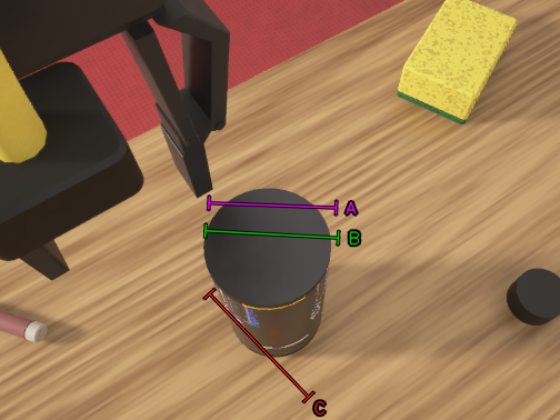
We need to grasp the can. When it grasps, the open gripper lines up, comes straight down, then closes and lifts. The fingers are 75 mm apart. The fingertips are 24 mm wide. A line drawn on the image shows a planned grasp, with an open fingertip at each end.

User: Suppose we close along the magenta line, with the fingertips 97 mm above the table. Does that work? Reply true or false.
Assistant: false
